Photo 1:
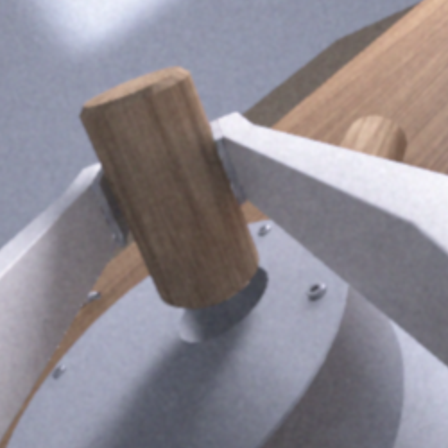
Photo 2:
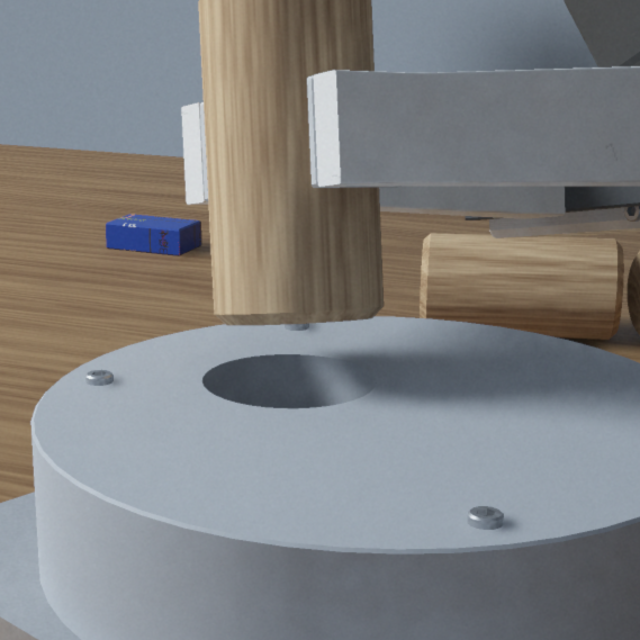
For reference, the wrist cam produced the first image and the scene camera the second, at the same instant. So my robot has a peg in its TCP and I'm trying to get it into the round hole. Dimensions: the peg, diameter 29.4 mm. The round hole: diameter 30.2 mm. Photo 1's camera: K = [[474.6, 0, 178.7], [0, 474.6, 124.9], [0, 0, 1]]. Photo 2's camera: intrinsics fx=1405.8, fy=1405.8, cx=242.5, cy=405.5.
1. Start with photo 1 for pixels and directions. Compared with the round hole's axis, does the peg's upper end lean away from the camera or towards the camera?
Towards
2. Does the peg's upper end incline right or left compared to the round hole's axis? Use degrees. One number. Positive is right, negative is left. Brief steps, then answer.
Leading end at [210, 277]
50 mm back along its center line: [141, 111]
If it were straight, that would be at [106, 127]
The difference has a component of 37.4 px right
At about 3.89 px/mm, that's 37.4 / 3.89 = 9.6 mm
Its upper end leans asin(9.6 / 50) = 11° that way, so its leading end points left
=> 11
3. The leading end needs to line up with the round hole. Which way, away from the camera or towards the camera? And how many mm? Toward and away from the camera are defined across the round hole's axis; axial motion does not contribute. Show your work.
Photo 1: leading end at [210, 277], round hole at [222, 301]
Photo 2: leading end at [299, 321], round hole at [289, 379]
Let g be the gap along the axis, d the offset away from photo 1's camera, and s the offset to the right in photo 1
s ≈ 1.0 mm
In photo 1 it looks 6.9 mm out along the axis: 0.9 g + 0.43 d = 6.9
In photo 2 it looks 10.1 mm out along the axis: 0.95 g - 0.24 d + 0.19 s = 10.1
Solving: g = 9.5 mm, d = -3.8 mm
=> Away, 3.8 mm
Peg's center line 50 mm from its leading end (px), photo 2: [286, 28]
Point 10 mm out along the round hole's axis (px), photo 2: [289, 324]
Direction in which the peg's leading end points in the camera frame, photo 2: [0.05, 0.99, 0.09]
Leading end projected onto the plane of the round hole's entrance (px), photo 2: [298, 373]
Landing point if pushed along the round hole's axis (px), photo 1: [229, 304]
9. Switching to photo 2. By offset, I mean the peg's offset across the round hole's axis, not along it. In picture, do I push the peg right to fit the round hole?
No
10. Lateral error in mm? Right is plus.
1.7 mm
